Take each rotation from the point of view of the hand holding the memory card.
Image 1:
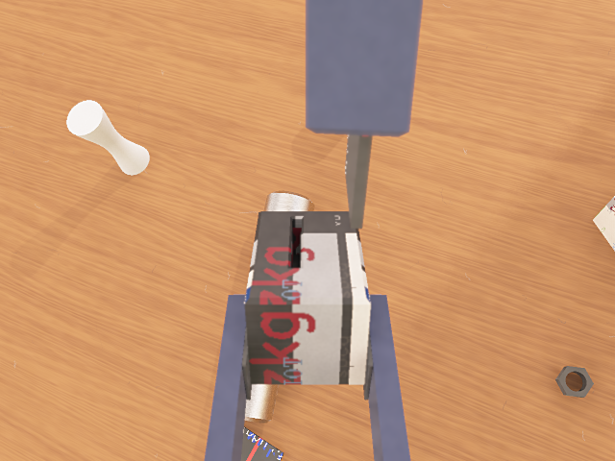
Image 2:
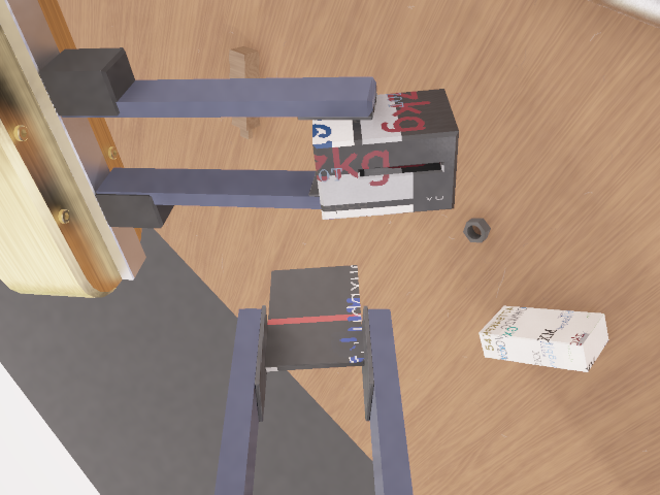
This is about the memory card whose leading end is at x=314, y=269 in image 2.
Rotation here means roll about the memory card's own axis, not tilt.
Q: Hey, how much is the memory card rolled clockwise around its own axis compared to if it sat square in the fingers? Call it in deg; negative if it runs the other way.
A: -6

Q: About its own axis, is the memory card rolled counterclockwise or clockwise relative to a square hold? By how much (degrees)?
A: Counterclockwise, 6°
